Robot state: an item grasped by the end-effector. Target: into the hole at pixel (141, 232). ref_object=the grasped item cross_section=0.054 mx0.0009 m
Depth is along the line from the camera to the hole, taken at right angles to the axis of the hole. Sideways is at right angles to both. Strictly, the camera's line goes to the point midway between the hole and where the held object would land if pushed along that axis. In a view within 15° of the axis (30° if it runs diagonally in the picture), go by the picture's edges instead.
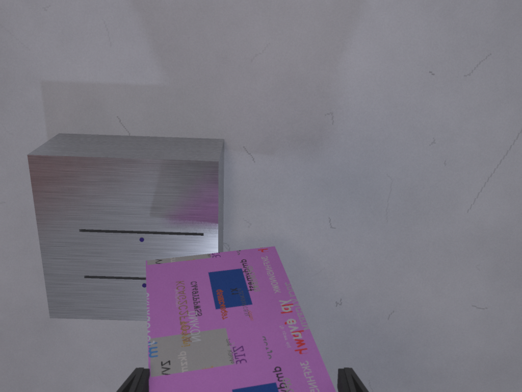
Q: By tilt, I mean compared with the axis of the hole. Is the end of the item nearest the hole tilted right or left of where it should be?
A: left
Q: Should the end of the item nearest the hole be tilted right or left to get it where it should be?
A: right
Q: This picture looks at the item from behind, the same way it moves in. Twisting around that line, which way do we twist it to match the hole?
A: Clockwise.
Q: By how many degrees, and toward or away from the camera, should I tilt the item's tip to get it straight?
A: 2.6 degrees, away from the camera.
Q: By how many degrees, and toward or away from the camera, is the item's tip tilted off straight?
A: 2.6 degrees, toward the camera.
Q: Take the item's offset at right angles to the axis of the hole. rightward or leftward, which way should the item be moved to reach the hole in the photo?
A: leftward
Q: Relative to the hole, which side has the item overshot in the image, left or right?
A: Right
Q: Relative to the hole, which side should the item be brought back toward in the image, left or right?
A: Left
